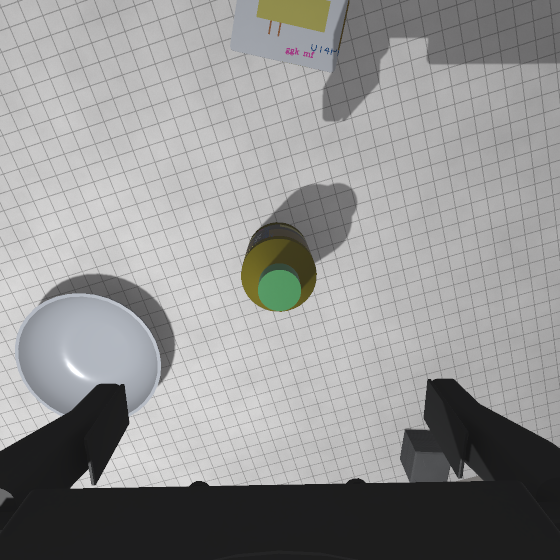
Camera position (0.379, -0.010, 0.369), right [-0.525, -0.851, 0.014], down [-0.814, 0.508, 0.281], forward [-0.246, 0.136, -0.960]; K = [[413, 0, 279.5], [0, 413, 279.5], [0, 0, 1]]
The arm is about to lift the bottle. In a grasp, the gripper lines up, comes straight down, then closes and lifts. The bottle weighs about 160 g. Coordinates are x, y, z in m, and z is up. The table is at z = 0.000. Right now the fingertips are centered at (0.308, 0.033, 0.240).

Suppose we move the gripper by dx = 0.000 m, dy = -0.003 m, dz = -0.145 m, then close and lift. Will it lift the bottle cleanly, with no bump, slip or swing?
Yes.
